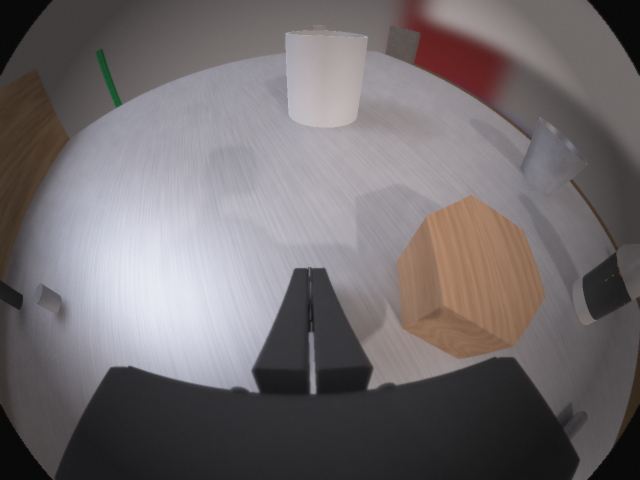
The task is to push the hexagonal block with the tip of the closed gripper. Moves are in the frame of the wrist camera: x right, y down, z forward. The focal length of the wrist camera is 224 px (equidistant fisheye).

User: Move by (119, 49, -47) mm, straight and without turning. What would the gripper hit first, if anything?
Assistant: The hexagonal block

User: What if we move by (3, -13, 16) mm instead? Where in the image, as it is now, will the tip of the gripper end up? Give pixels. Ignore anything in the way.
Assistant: (317, 252)

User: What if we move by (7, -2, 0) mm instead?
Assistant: (324, 277)

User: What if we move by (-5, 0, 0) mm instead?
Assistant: (300, 280)
